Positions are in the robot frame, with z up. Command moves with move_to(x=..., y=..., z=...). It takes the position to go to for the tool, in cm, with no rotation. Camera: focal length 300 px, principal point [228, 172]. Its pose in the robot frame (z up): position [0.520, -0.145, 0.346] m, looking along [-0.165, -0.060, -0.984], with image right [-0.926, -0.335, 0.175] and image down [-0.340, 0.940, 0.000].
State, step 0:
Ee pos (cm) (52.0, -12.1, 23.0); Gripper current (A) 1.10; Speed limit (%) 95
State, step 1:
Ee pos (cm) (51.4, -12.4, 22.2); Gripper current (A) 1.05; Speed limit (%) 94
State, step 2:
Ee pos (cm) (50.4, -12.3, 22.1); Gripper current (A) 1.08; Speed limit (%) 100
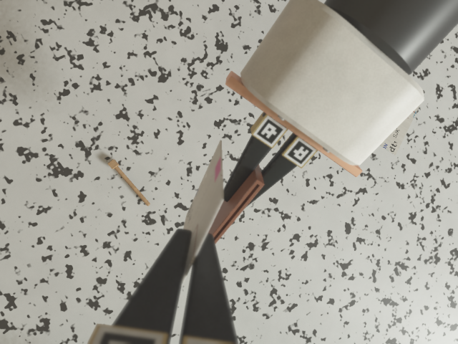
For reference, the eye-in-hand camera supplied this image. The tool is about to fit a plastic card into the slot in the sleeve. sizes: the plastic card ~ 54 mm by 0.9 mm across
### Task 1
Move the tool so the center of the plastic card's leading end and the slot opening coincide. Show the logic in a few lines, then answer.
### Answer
Now at (50.4, -12.3, 22.1)
Move by (-2.9, 1.5, -1.2)
x: 50.4 - 2.9 = 47.5
y: -12.3 + 1.5 = -10.8
z: 22.1 - 1.2 = 20.9
Final answer: move_to(x=47.5, y=-10.8, z=20.9)
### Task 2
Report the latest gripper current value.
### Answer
1.08 A
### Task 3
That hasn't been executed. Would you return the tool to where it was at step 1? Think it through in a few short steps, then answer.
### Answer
Now at (50.4, -12.3, 22.1)
Move by (1.0, -0.1, 0.1)
x: 50.4 + 1.0 = 51.4
y: -12.3 - 0.1 = -12.4
z: 22.1 + 0.1 = 22.2
Final answer: move_to(x=51.4, y=-12.4, z=22.2)
